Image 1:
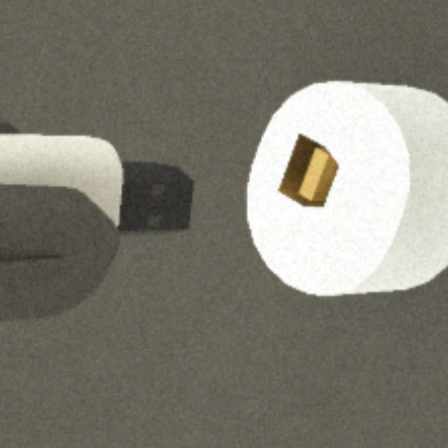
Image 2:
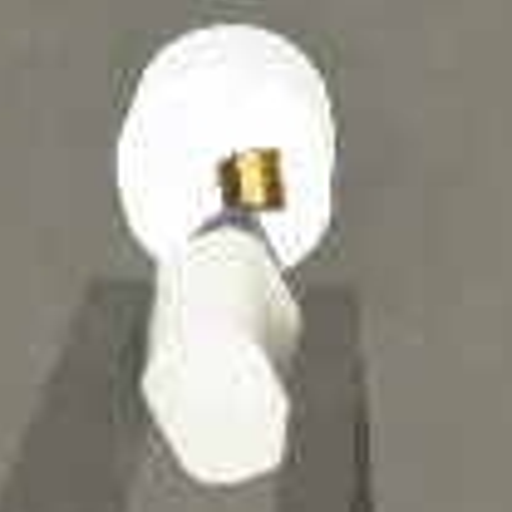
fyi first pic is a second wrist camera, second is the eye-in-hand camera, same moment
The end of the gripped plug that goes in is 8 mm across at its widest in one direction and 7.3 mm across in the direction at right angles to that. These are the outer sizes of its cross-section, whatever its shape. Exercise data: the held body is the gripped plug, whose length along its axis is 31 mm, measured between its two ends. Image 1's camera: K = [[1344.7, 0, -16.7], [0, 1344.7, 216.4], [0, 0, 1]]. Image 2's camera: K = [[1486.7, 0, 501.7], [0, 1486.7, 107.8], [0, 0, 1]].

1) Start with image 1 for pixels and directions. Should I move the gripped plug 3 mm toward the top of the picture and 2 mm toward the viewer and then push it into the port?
Not yet. Swing the gripped plug's back end 3° toward the viewer, pivoting on its tip. Turn it 16° clockwise, as seen from its back end. Then make that move, and slide it straight in.
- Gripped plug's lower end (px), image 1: (172, 199)
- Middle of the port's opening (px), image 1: (309, 174)
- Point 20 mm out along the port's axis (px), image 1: (199, 173)
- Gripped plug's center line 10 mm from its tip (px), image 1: (105, 200)
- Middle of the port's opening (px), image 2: (250, 182)
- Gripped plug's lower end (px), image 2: (233, 244)
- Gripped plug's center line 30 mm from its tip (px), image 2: (222, 401)
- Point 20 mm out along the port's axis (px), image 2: (237, 263)
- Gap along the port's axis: 23 mm
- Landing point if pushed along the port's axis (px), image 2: (249, 153)
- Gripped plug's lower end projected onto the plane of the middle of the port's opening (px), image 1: (298, 198)
